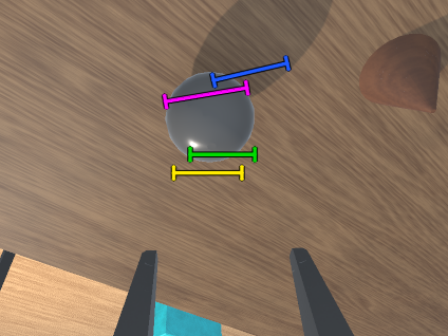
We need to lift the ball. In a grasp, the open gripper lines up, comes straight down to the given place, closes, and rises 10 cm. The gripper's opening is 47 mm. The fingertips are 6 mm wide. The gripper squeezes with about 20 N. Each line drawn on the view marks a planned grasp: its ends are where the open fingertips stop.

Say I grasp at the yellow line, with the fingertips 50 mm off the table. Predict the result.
The fingers miss it, and close on air.
